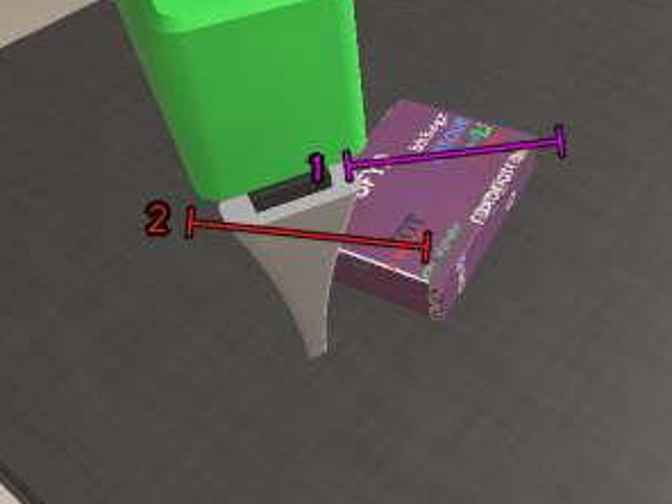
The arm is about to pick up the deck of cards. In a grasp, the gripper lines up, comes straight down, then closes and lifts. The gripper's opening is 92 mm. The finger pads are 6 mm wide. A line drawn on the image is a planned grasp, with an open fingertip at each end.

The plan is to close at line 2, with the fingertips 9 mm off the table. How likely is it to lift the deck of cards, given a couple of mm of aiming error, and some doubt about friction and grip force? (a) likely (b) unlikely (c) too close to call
b
